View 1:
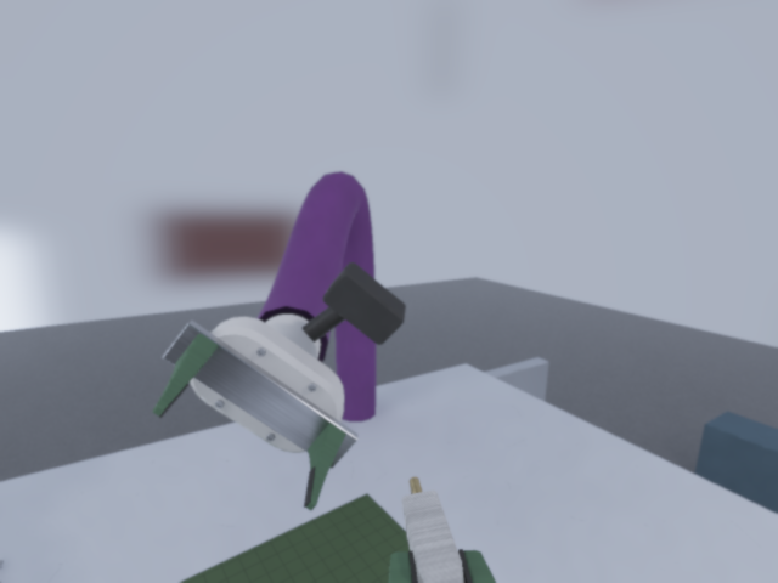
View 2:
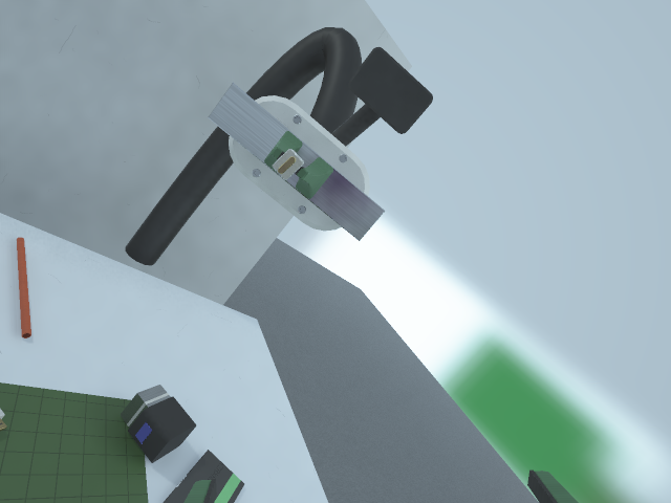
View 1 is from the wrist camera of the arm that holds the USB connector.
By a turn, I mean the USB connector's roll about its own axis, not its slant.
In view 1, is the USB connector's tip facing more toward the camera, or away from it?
away
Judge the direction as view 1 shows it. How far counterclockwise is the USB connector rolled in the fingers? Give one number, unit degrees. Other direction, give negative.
+9
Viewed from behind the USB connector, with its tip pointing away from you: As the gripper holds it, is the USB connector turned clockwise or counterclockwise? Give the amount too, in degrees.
counterclockwise, 9°
